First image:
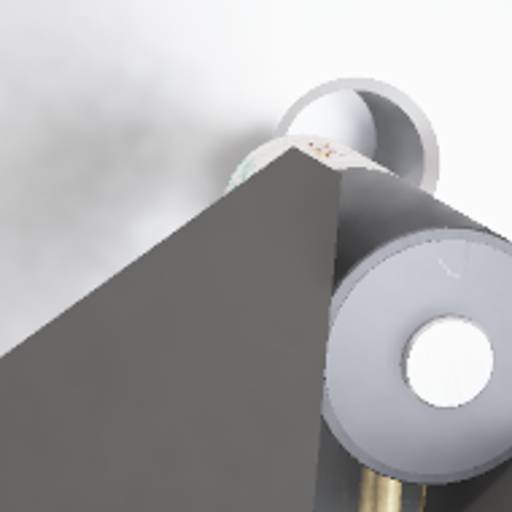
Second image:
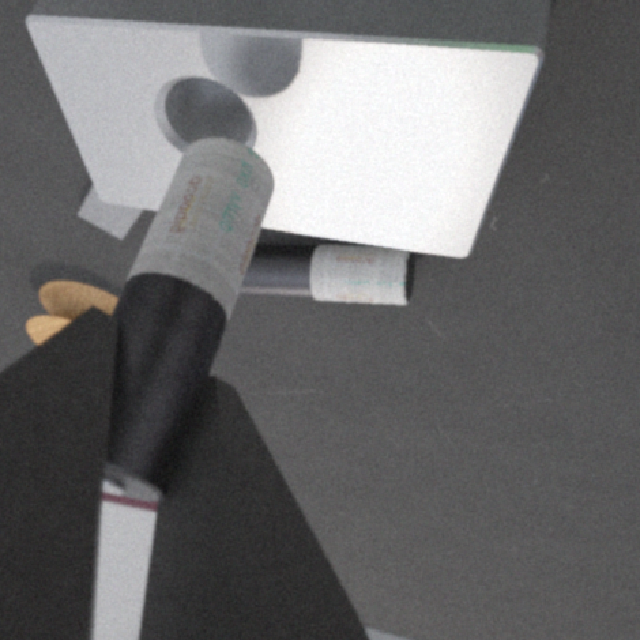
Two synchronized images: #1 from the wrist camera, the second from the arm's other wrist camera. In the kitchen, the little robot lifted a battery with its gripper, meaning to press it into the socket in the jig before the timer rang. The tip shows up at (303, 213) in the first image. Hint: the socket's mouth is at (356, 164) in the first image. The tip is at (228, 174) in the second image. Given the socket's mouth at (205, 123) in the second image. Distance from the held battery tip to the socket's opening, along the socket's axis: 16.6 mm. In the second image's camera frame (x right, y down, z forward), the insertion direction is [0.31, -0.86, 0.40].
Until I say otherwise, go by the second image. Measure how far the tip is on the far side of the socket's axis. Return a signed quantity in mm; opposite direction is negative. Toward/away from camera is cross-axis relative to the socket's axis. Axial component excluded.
-6.6

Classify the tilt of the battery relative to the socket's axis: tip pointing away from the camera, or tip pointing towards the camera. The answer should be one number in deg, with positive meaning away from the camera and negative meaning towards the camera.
0.0

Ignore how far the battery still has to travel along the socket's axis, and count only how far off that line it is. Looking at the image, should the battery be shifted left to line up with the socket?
Yes

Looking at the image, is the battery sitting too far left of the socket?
No
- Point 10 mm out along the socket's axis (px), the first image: (370, 173)
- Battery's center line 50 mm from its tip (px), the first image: (388, 300)
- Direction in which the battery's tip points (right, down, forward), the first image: [-0.32, -0.20, 0.93]
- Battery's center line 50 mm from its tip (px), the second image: (147, 376)
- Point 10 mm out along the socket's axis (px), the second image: (191, 154)
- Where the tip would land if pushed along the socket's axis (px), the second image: (249, 121)
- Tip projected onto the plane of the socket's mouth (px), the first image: (284, 194)
